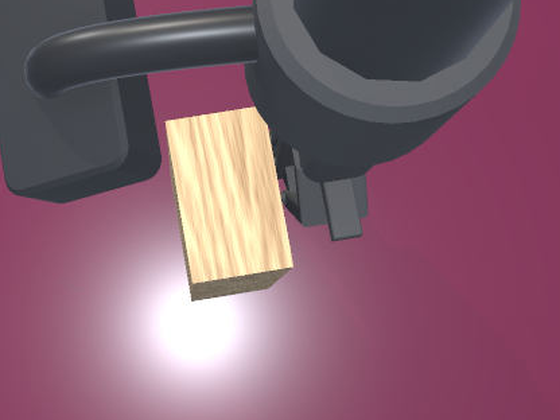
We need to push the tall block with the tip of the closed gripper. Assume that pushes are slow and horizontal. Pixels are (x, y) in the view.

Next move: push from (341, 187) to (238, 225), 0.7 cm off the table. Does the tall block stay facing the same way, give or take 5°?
Yes
